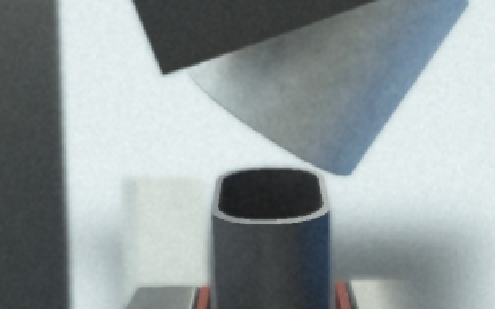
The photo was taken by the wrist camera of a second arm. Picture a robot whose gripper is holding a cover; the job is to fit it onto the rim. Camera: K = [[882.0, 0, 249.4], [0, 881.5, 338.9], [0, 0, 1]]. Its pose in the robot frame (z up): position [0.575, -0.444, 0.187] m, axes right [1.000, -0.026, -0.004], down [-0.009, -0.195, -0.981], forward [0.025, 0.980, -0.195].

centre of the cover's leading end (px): [268, 109]
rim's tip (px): [270, 191]
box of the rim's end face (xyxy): [210, 164, 331, 224]
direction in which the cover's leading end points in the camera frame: [-0.53, 0.76, 0.37]
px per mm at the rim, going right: 8.3
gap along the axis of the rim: 11 mm
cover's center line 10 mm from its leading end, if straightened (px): [265, 9]
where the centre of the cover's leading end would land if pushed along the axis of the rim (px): [270, 212]
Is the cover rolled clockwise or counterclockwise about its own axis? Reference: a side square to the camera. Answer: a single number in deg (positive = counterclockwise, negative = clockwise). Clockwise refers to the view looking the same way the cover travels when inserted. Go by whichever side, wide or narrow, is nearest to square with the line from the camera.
6
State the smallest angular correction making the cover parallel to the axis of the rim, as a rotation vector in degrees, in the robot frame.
[-1, -33, -9]
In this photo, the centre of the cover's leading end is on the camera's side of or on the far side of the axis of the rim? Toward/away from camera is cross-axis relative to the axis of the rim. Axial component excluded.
camera's side
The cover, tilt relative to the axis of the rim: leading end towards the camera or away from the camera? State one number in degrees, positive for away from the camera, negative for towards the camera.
-1
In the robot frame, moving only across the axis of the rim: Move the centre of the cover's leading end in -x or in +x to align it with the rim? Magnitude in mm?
0 mm
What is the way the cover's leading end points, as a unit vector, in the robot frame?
[-0.53, 0.23, -0.82]
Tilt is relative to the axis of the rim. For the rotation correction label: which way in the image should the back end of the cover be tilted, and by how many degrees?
Left, 34°
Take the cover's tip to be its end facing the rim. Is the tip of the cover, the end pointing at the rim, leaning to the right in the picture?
No
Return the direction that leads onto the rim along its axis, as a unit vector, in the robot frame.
[0.04, 0.26, -0.97]
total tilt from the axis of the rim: 34°
